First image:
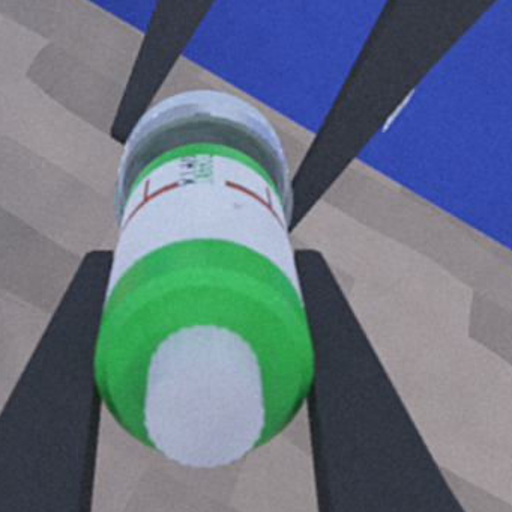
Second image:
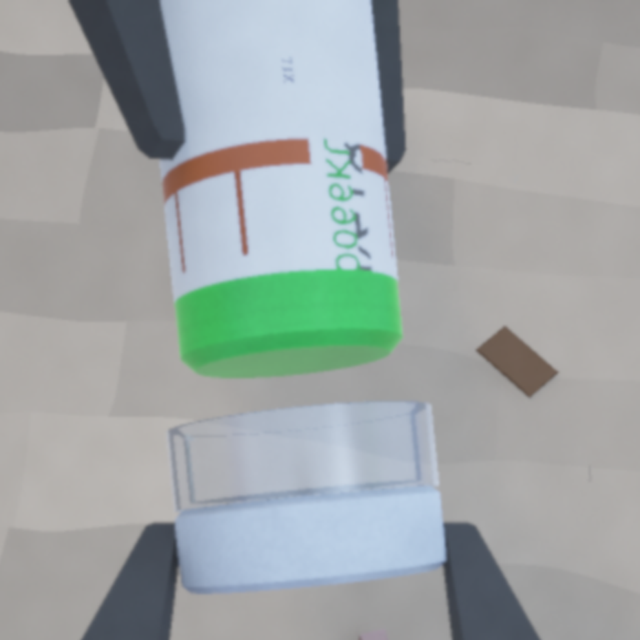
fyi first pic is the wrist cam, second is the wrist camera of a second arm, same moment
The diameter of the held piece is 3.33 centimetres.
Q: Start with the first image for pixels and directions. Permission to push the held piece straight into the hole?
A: Yes. It's lined up and straight, so push it straight in.
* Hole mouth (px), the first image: (203, 202)
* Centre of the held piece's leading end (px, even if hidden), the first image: (203, 216)
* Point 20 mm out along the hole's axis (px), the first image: (203, 236)
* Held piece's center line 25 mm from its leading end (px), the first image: (203, 262)
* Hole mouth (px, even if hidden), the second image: (298, 419)
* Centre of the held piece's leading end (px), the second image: (293, 363)
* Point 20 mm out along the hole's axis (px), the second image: (285, 286)
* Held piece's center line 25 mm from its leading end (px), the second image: (276, 195)
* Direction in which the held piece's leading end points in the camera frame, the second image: [0.10, 0.99, 0.02]
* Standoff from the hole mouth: 8.5 mm
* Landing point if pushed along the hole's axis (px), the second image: (298, 419)
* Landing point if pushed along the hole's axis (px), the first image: (203, 202)
